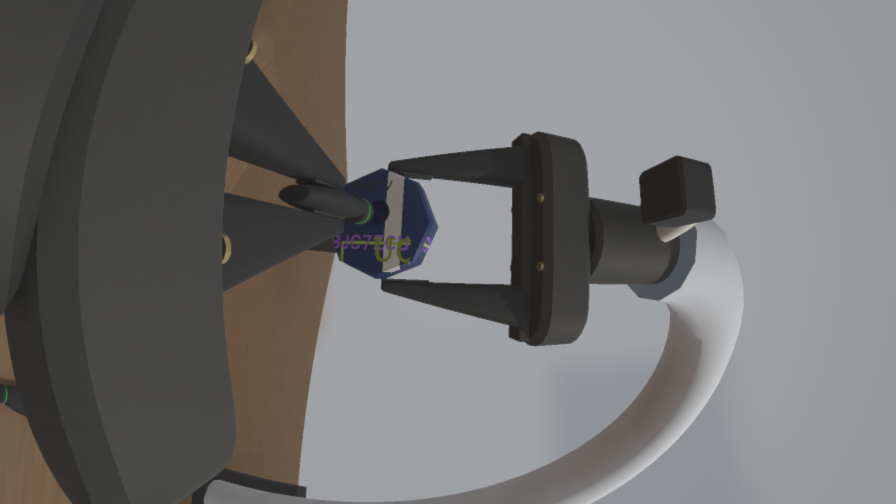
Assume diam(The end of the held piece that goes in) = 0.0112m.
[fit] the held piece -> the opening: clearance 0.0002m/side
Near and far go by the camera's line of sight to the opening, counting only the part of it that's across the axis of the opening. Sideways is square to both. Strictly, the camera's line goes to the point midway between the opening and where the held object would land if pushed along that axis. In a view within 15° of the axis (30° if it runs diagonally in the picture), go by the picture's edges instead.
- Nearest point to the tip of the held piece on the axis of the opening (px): [372, 209]
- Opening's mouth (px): [377, 212]
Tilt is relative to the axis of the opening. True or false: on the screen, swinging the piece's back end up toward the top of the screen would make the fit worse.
False
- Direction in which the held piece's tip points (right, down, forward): [0.14, -0.01, 0.99]
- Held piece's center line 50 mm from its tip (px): [300, 195]
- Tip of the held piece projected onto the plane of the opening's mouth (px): [367, 214]
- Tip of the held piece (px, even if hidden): [362, 211]
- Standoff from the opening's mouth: 6.0 mm
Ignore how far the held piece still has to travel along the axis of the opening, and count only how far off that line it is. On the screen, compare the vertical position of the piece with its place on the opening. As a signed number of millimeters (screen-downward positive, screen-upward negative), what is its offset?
+3.1 mm
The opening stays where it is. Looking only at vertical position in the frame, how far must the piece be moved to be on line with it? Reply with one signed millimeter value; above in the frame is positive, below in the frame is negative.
+3.1 mm
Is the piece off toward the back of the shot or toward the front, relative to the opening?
Toward the back
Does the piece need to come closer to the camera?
Yes.
